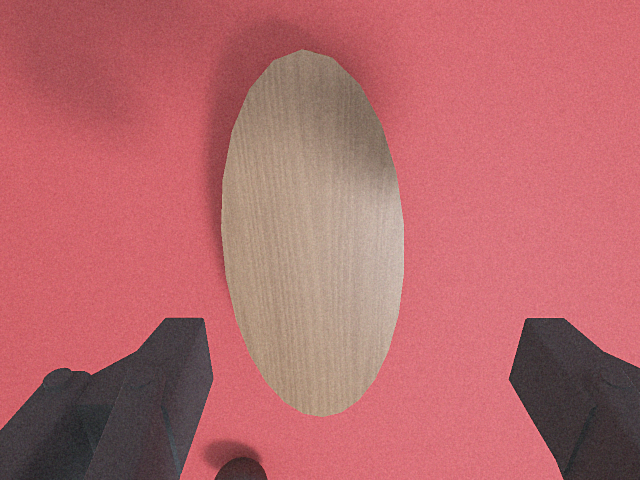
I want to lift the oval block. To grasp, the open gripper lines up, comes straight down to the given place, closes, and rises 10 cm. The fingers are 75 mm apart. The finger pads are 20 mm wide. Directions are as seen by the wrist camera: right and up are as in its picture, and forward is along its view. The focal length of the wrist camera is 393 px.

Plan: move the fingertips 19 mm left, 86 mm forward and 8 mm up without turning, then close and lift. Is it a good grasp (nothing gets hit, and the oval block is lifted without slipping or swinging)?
No.

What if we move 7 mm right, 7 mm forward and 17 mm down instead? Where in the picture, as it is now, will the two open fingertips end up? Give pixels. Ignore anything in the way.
(243, 408) and (530, 409)

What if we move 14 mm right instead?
(268, 350) and (575, 350)

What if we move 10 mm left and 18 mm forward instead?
(192, 331) and (451, 332)

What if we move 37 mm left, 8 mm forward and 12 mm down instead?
(78, 385) and (360, 385)

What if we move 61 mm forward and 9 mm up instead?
(252, 284) and (440, 284)
